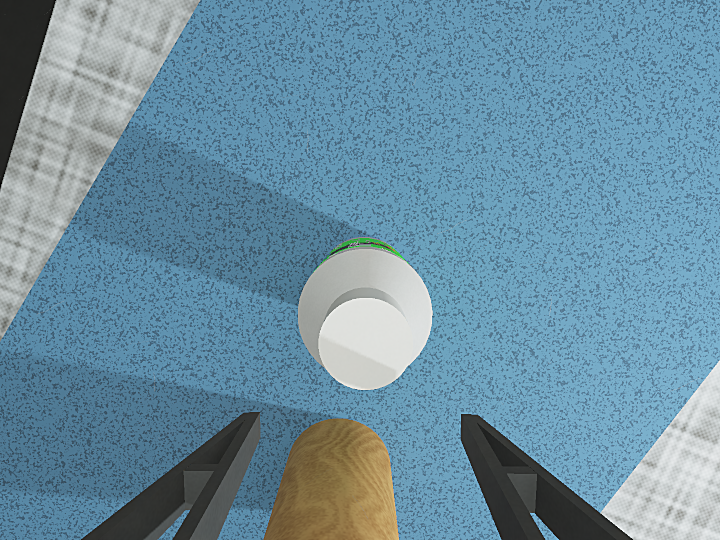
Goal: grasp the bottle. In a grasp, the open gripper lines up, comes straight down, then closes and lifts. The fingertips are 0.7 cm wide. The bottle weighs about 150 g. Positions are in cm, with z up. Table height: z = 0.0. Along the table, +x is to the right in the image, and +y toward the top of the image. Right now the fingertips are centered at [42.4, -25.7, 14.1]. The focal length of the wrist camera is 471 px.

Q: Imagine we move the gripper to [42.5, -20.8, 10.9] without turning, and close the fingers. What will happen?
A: The fingers miss it, and close on air.

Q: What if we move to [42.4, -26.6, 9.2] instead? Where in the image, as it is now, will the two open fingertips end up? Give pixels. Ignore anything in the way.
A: [288, 390] and [433, 391]

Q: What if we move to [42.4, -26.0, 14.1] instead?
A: [260, 435] and [460, 437]

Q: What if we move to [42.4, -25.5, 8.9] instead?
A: [289, 359] and [432, 360]

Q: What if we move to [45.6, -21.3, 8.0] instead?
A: [372, 248] and [512, 249]
